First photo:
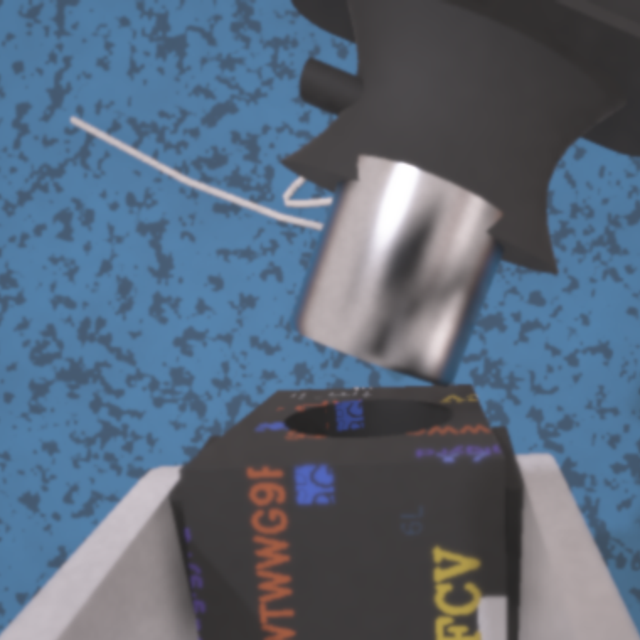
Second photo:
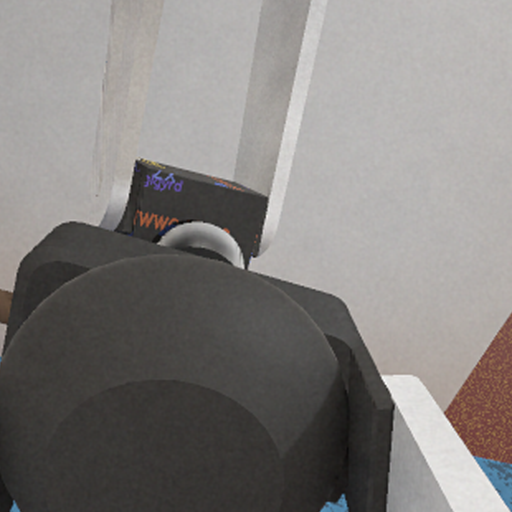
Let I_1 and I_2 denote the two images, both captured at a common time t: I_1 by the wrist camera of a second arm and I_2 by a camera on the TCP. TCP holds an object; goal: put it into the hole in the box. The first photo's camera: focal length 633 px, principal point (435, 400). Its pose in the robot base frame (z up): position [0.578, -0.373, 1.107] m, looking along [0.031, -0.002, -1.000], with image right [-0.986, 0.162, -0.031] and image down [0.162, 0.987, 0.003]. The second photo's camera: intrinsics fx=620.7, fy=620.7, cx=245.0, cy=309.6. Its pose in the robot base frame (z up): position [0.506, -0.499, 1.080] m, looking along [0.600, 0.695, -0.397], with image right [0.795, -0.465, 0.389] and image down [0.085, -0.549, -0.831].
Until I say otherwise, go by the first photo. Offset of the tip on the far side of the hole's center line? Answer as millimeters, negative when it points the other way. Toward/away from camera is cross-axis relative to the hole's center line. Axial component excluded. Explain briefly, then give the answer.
The first photo: tip at (370, 357), hole at (369, 416)
The second photo: tip at (197, 266), hole at (186, 263)
Let g be the gap along the axis, d the offset away from the first photo's camera, and s the offset to the right in the first photo
s ≈ 0.5 mm
In the first photo it looks 7.8 mm out along the axis: 0.98 g + 0.22 d = 7.8
In the second photo it looks -1.3 mm across the axis (down is positive): 0.83 d + 0.56 s = -1.3
Solving: g = 8.4 mm, d = -1.9 mm
Answer: -1.9

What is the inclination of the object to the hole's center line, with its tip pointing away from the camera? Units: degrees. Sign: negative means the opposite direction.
-4

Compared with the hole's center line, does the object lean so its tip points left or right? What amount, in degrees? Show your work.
Tip at (370, 357)
30 mm back along its center line: (451, 138)
If it were straight, that would be at (358, 115)
The difference has a component of 93.7 px right
At about 7.94 px/mm, that's 93.7 / 7.94 = 11.8 mm
Its tail end leans asin(11.8 / 30) = 23° that way, so its tip points left
Answer: left, 23°
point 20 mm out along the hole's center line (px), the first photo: (362, 268)
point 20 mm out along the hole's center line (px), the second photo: (216, 288)
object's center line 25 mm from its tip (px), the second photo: (192, 302)
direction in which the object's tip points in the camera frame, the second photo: [-0.02, -0.37, 0.93]
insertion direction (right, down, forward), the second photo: [-0.42, -0.36, 0.83]
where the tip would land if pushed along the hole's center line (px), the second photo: (186, 256)
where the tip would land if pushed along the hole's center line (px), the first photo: (373, 419)
